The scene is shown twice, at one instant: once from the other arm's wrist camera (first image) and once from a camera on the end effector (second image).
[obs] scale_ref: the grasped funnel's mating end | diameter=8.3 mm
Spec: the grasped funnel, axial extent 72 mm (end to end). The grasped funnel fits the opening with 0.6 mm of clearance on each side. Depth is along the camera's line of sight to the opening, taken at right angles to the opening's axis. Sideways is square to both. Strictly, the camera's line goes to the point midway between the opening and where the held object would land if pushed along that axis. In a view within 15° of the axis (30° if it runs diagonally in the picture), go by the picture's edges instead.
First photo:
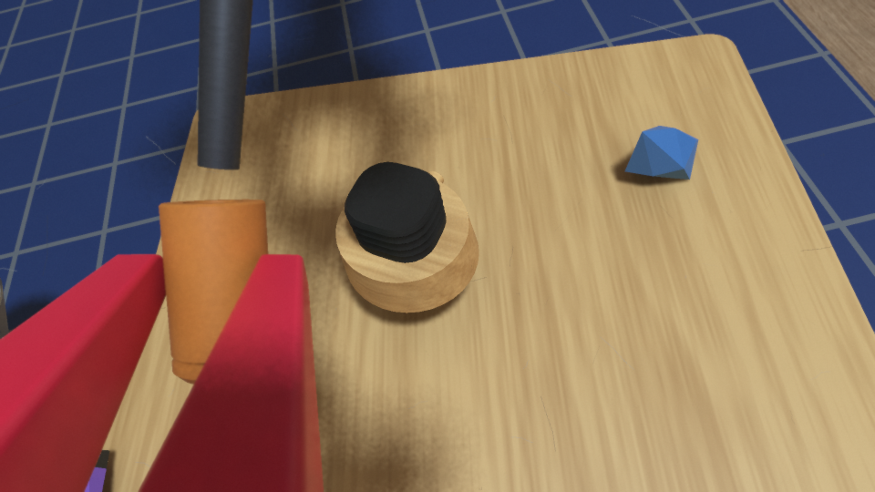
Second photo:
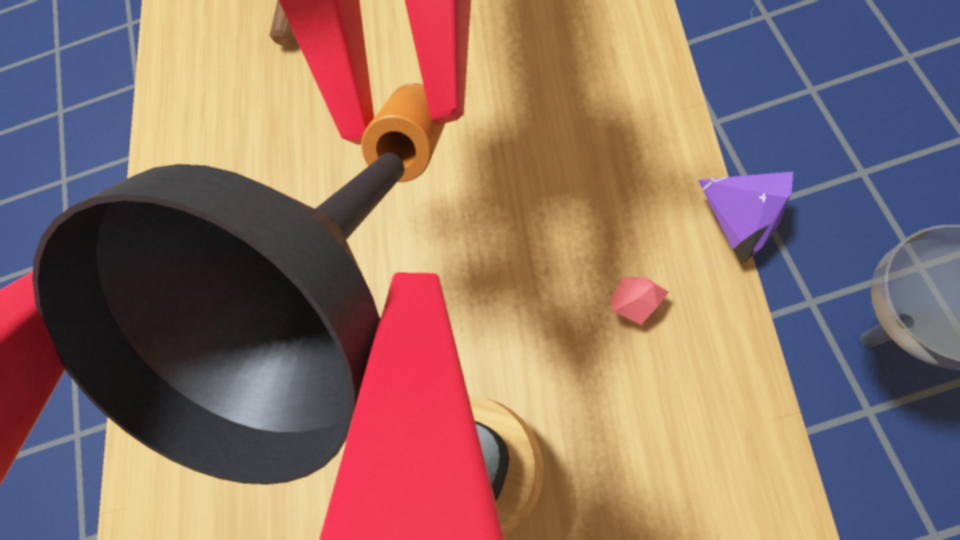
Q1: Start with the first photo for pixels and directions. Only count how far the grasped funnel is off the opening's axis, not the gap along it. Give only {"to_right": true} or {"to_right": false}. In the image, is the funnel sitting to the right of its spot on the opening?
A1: {"to_right": true}
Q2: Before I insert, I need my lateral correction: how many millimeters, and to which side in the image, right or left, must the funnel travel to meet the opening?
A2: 1 mm, left
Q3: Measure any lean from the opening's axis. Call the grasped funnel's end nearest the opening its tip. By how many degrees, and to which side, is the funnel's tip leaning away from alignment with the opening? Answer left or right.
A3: 6 degrees, left
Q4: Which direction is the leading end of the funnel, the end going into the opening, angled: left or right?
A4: left
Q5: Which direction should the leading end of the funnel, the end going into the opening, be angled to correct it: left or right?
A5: right
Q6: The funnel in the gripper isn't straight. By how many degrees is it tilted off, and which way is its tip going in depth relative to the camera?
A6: 7°, tip away from the camera
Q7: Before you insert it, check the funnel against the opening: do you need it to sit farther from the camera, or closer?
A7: Closer
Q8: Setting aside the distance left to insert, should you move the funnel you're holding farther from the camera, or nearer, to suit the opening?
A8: Nearer
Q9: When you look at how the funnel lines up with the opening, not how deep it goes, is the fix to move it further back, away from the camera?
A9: No
